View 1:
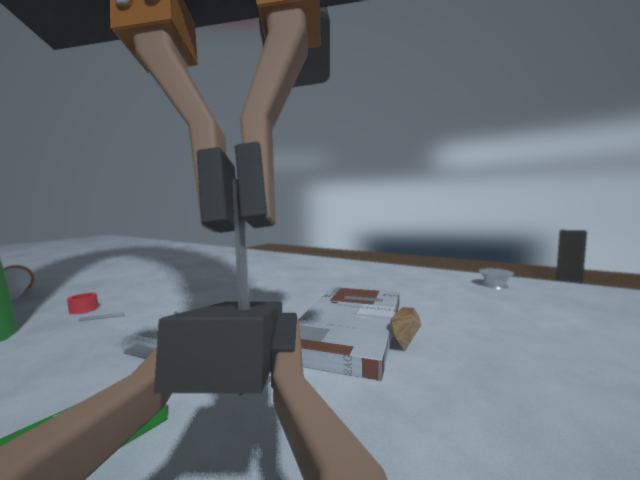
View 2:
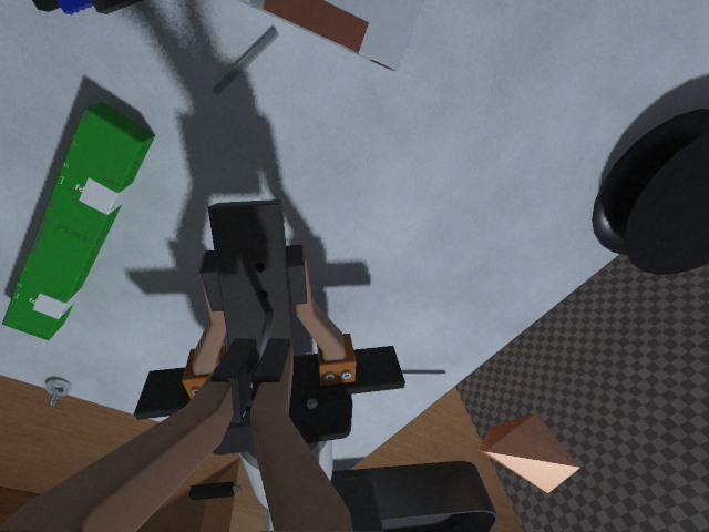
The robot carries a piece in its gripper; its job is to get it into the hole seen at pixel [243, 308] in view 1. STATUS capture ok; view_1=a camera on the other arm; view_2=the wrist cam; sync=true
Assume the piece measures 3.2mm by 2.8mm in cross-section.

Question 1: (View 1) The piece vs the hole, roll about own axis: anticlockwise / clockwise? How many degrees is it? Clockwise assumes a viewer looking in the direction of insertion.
Hard to tell from this view: somewhere between 18 degrees clockwise and 13 degrees anticlockwise. I'd look again from closer, or from another side.
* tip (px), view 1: (243, 310)
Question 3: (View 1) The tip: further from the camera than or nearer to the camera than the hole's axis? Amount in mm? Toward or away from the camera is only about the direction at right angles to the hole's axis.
7.8 mm nearer
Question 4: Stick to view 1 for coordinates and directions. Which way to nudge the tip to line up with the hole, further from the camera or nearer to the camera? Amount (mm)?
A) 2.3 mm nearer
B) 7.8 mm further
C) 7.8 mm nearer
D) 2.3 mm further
B
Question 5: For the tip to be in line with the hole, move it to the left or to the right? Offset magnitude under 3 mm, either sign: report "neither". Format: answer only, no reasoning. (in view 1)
neither
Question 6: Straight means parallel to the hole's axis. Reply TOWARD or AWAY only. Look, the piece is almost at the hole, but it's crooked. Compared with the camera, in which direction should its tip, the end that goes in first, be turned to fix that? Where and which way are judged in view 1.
TOWARD
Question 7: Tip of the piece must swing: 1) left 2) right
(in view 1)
1
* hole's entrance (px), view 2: (263, 294)
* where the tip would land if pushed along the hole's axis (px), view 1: (243, 311)
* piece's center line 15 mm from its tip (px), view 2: (264, 339)
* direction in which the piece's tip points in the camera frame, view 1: [0.05, 1.00, -0.01]
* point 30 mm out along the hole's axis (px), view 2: (252, 334)
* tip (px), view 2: (269, 314)
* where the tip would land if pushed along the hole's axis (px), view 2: (269, 314)
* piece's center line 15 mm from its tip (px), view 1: (241, 254)
